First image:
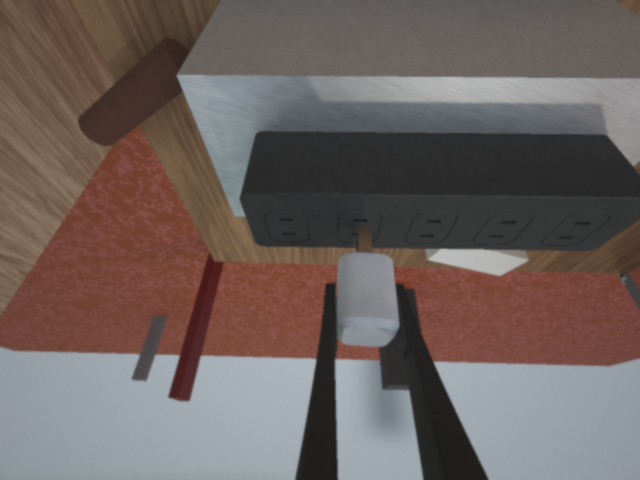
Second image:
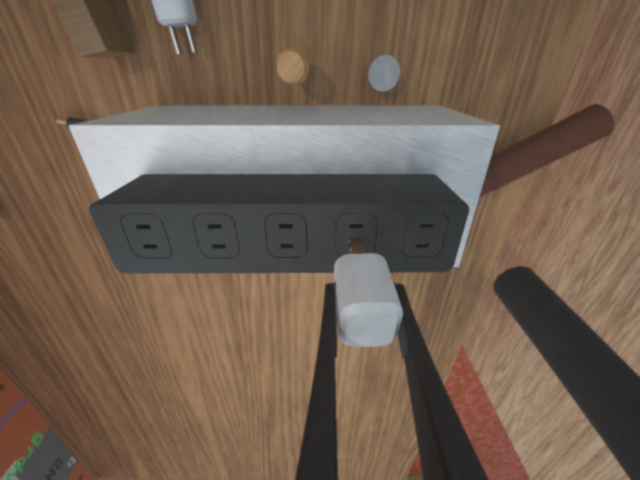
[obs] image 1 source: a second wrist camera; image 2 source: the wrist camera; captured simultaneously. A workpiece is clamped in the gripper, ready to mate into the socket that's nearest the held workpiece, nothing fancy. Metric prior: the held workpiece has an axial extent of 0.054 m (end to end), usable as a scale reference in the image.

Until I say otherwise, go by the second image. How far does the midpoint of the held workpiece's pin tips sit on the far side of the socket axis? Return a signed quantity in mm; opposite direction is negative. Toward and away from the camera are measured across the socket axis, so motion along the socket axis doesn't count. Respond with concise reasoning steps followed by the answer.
The second image: tip at [353, 248], socket at [355, 236]
The first image: tip at [362, 234], socket at [358, 228]
Let g be the gap along the axis, d the offset away from the second image's camera, and s the offset to the right in the second image
s ≈ -2.3 mm
In the second image it looks 6.3 mm out along the axis: 0.5 g + 0.86 d + 0.01 s = 6.3
In the first image it looks 3.3 mm out along the axis: 0.8 g - 0.6 d + 0.05 s = 3.3
Solving: g = 6.8 mm, d = 3.4 mm
Answer: 3.4

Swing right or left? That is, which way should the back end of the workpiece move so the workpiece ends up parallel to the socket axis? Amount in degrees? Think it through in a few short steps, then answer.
Tip at [353, 248]
50 mm back along its center line: [369, 321]
If it were straight, that would be at [365, 315]
The difference has a component of 2.5 px right
At about 2.52 px/mm, that's 2.5 / 2.52 = 1.0 mm
Its back end leans asin(1.0 / 50) = 1° that way, so its tip points left
Answer: Left, 1°

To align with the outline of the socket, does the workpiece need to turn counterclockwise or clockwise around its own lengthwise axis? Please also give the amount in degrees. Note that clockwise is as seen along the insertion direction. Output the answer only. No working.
0°

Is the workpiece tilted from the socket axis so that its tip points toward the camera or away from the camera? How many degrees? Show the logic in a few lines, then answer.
If it were straight, the workpiece would be seen about 33° from end-on
It's seen about 37° from end-on
Its back end leans 37 - 33 = 4° away from the camera, so its tip points toward the camera
Answer: Toward, 4°
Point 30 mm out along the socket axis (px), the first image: [361, 277]
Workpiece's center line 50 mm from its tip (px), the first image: [365, 327]
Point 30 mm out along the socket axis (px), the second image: [362, 268]
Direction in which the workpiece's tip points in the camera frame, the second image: [-0.04, -0.58, 0.81]
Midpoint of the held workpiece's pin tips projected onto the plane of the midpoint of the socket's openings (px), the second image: [352, 242]
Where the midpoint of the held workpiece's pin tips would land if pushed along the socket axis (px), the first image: [362, 224]
